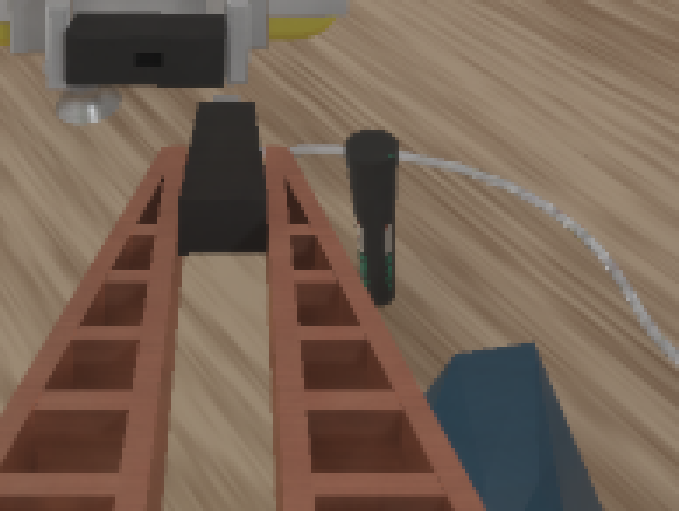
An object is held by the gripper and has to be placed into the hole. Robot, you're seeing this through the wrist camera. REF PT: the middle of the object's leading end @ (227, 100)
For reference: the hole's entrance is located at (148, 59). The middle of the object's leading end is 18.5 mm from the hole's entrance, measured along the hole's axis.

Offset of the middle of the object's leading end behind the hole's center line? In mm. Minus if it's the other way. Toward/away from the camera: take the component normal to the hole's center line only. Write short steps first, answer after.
Tip at (227, 100), hole at (148, 59)
Gap along the axis ≈ 18.5 mm
Pushed straight in, it lands at (227, 71)
Its miss has a component of 1.7 px away from the viewer
Scale that way ≈ 4.2 px/mm
Offset = 1.7 / 4.2 = 0.4 mm
Final answer: 0.4

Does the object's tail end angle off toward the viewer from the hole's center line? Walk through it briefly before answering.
Tip at (227, 100)
50 mm back along its center line: (225, 166)
If it were straight, that would be at (224, 208)
The difference has a component of 39.7 px toward the viewer
At about 5.59 px/mm, that's 39.7 / 5.59 = 7.1 mm
Its tail end leans asin(7.1 / 50) = 8° that way, so its tip points away from the viewer
Final answer: Yes

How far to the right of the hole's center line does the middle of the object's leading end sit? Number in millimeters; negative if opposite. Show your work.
Tip at (227, 100), hole at (148, 59)
Gap along the axis ≈ 18.5 mm
Pushed straight in, it lands at (227, 71)
Its miss has a component of 79.9 px to the right
Scale that way ≈ 4.44 px/mm
Offset = 79.9 / 4.44 = 18.0 mm
Final answer: 18.0

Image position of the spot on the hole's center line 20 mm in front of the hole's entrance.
(141, 90)
